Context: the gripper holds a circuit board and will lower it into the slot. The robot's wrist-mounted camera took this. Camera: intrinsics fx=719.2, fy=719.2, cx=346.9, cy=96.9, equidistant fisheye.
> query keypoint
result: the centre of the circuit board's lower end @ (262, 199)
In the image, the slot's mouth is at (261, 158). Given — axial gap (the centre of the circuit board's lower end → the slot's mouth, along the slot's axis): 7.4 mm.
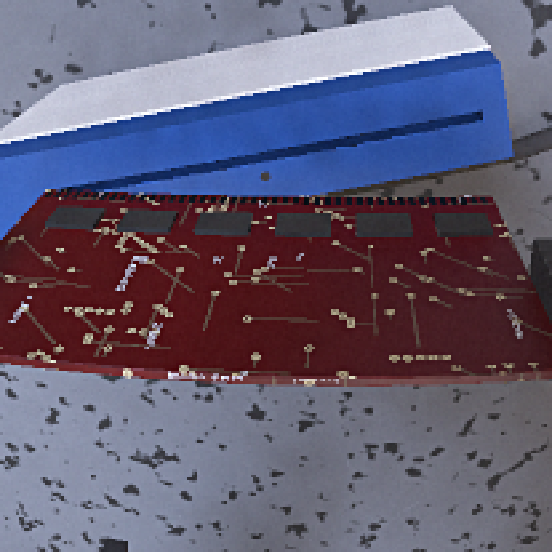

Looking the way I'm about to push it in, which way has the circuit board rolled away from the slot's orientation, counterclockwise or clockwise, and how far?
Clockwise, 11.6°.
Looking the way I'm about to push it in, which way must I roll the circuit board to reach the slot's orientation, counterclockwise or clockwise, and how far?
Counterclockwise, 11.6°.
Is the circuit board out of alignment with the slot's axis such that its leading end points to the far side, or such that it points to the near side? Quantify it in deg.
0.0°
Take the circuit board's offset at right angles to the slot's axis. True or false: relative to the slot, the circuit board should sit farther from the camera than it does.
False
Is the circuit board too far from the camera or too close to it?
Too far from the camera, by 5.3 mm.
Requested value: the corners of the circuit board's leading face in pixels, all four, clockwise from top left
(56, 189), (480, 195), (480, 203), (57, 196)
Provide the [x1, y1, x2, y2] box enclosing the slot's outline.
[67, 113, 473, 196]
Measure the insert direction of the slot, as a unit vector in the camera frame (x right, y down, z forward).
[-0.01, -0.28, 0.96]
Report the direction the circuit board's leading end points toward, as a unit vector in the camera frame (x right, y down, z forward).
[-0.01, -0.28, 0.96]
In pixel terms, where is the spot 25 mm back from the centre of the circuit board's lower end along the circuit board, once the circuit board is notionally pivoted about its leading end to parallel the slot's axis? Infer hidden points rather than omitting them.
(246, 261)
